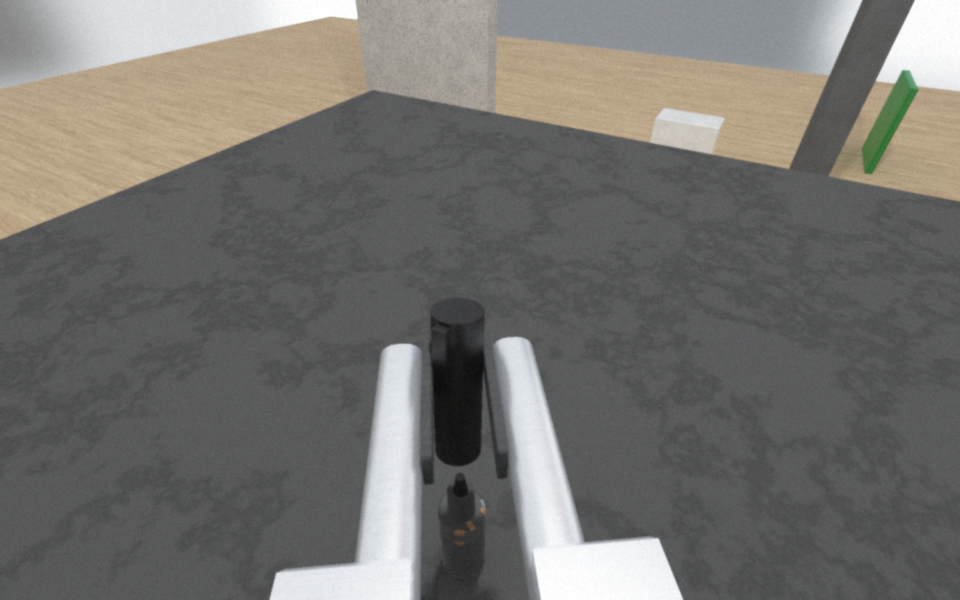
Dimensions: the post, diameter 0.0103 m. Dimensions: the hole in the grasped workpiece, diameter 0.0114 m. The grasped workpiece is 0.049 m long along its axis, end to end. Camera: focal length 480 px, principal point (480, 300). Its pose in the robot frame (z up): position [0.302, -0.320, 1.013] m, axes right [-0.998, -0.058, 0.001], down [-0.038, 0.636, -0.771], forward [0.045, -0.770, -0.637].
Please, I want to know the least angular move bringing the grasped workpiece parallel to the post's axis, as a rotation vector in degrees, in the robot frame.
[-12, 0, 0]
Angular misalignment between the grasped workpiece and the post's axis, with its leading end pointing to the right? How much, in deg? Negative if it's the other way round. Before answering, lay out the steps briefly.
Leading end at (458, 449)
30 mm back along its center line: (457, 369)
If it were straight, that would be at (455, 385)
The difference has a component of 3.6 px to the right
At about 3.66 px/mm, that's 3.6 / 3.66 = 1.0 mm
Its tail end leans asin(1.0 / 30) = 2° that way, so its leading end points to the left
Answer: -2
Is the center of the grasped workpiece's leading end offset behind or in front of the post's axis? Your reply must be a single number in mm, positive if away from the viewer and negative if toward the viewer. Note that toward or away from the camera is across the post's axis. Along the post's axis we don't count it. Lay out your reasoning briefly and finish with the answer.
Leading end at (458, 449), post at (460, 476)
Gap along the axis ≈ 16.5 mm
Pushed straight on, it lands at (459, 478)
Its miss has a component of 1.2 px toward the viewer
Scale that way ≈ 2.79 px/mm
Offset = 1.2 / 2.79 = 0.4 mm
Answer: -0.4
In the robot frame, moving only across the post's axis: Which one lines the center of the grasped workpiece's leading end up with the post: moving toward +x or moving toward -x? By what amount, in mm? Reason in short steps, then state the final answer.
Move to the right ≈ 0.2 mm, along [-0.99, -0.14, 0.00]
Move away from the viewer ≈ 0.4 mm, along [0.14, -0.99, 0.00]
x: 0.2 × -0.99 + 0.4 × 0.14 = -0.1 mm
Answer: -x, 0.1 mm
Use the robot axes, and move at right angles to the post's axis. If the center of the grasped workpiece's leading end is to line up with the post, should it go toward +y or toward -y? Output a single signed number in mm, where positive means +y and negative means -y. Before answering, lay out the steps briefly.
Move to the right ≈ 0.2 mm, along [-0.99, -0.14, 0.00]
Move away from the viewer ≈ 0.4 mm, along [0.14, -0.99, 0.00]
y: 0.2 × -0.14 + 0.4 × -0.99 = -0.4 mm
Answer: -0.4
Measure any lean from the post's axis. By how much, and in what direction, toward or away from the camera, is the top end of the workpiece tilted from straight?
12° away from the camera
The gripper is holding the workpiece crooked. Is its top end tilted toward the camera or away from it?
away
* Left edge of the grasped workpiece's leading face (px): (435, 450)
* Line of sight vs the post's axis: 30 degrees
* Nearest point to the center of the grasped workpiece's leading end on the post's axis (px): (458, 448)
